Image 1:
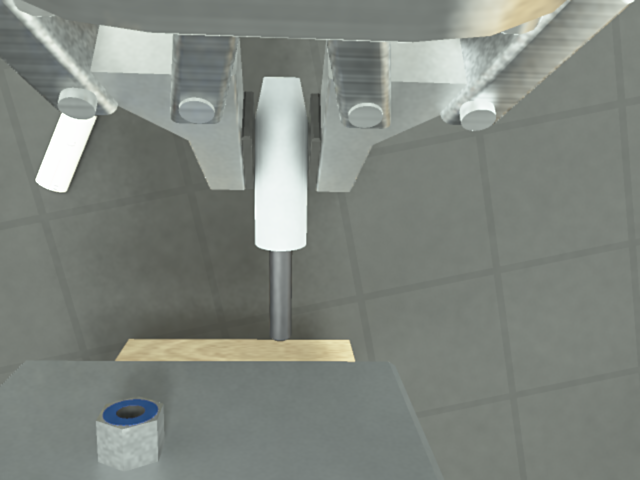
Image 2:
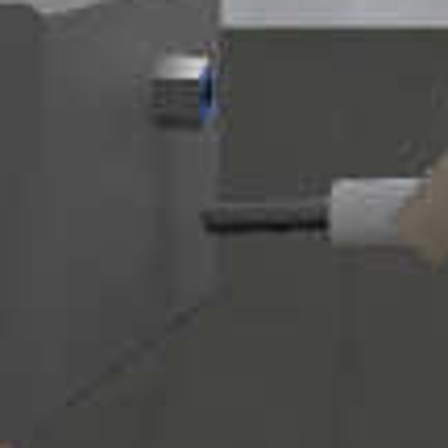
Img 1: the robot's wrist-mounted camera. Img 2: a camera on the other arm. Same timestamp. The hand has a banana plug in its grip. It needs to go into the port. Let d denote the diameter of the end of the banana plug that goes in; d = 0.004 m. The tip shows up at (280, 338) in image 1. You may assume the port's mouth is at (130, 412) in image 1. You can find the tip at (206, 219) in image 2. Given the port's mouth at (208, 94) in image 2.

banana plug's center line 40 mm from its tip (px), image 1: (281, 113)
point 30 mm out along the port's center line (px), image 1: (122, 227)
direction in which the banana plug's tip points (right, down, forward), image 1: [-0.02, 0.96, 0.29]
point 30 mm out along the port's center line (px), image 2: (409, 99)
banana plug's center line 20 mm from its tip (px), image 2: (351, 213)
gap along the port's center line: 7.1 mm
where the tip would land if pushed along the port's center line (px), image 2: (155, 218)
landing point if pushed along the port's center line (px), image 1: (279, 374)
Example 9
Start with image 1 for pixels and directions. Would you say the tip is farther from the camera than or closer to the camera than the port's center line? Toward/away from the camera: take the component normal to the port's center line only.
farther
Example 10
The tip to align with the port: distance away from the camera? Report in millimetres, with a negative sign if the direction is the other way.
-11.0
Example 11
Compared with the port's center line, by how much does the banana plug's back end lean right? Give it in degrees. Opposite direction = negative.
-1
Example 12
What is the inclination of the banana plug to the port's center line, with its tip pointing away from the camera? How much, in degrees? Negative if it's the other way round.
4
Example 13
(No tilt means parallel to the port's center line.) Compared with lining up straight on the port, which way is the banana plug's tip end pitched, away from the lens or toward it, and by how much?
Away from the lens, 4°
